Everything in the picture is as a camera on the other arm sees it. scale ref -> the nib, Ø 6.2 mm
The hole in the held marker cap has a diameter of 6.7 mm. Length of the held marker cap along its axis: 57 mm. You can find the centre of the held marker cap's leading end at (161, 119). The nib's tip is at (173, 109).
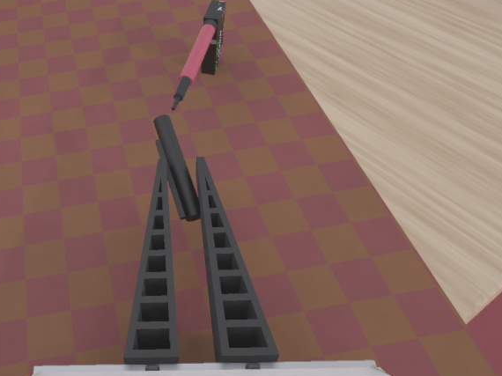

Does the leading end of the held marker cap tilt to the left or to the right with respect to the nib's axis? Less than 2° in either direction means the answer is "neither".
Left
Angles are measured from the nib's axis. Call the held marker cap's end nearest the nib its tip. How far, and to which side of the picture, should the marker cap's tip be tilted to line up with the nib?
36.8° to the right
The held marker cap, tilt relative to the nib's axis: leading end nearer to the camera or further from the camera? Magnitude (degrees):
8.3° nearer
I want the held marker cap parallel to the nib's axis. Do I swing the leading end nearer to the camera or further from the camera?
Further
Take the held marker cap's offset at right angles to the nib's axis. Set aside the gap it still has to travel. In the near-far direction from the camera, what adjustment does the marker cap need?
Move it farther from the camera.
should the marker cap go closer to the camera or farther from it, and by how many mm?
farther from the camera, 2.8 mm
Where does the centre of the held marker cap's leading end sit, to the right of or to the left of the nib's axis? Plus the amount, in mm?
3.6 mm left
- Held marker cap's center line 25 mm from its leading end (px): (175, 160)
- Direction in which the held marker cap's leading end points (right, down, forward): [-0.24, -0.87, 0.43]
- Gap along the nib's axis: 13.5 mm
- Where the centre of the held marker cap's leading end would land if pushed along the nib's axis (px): (168, 103)
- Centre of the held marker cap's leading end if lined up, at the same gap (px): (166, 125)
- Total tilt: 37.6°
